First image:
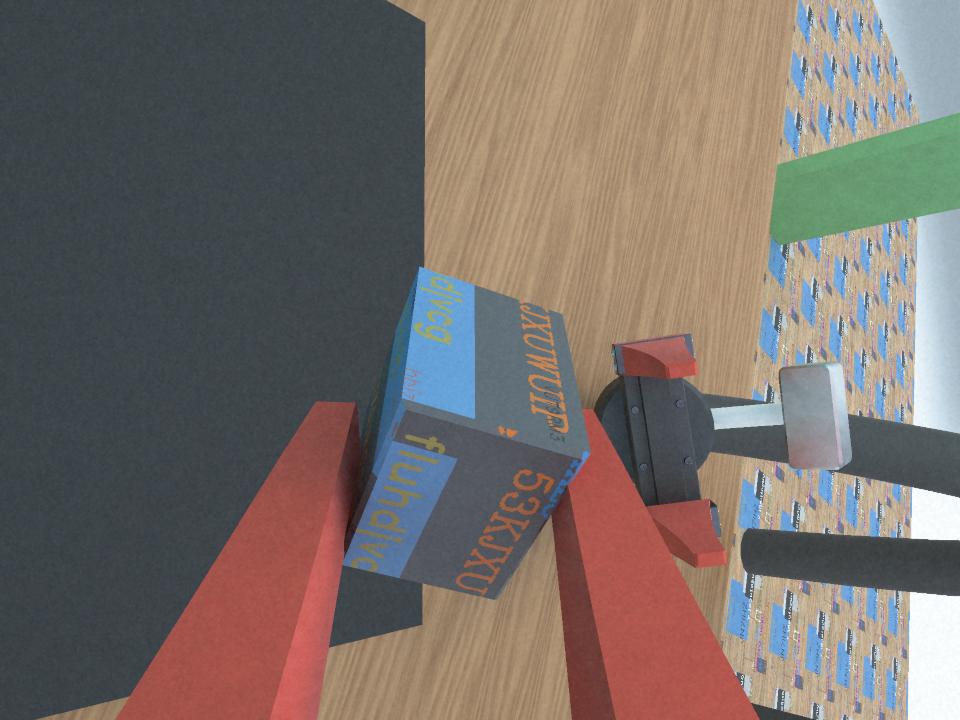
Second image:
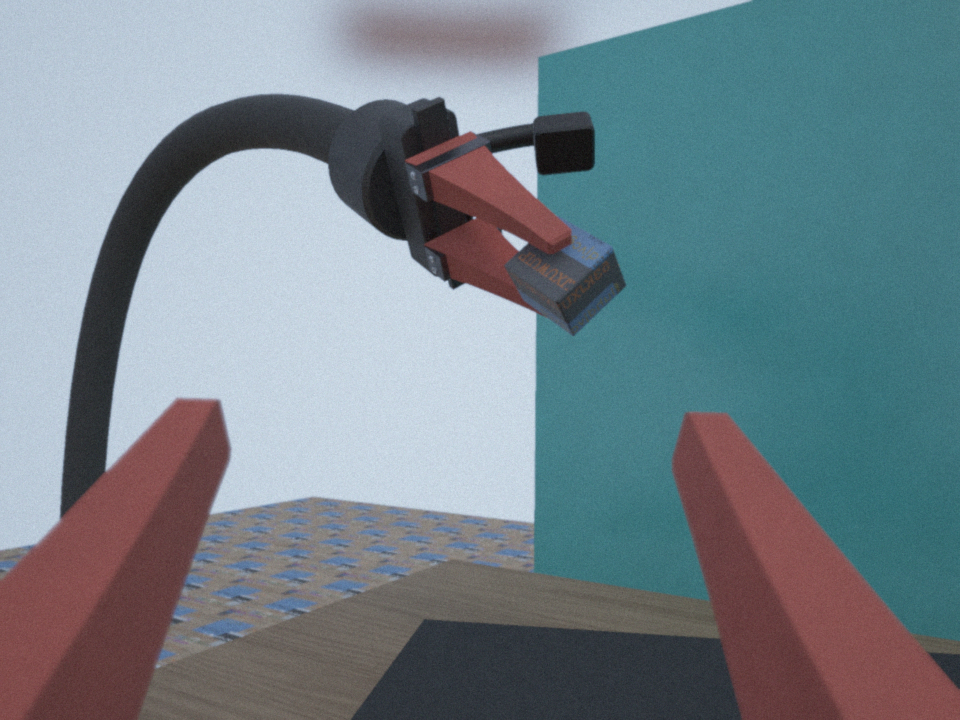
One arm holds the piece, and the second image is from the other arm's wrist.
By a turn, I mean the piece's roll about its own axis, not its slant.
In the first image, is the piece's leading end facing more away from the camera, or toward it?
away
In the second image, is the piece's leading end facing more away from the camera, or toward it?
toward
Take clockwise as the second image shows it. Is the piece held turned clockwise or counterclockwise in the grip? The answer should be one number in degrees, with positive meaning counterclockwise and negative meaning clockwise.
18
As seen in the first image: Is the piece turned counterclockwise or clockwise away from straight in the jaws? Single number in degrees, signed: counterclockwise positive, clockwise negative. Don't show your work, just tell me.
-18
